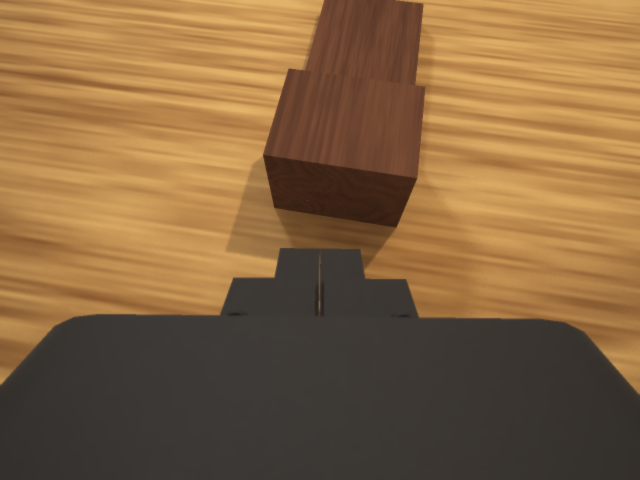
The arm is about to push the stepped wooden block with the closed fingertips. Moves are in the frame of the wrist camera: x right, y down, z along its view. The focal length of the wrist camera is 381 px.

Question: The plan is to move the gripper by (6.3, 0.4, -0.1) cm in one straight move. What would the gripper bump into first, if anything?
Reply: Nothing

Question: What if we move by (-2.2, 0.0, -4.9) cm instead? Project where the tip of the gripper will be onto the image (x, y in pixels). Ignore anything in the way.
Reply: (215, 283)

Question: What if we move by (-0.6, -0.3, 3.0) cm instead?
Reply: (304, 254)

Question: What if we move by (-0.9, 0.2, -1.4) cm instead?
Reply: (291, 276)

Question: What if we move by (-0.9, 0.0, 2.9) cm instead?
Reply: (298, 262)

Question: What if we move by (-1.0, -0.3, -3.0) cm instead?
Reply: (281, 262)

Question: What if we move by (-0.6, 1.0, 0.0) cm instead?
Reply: (302, 296)
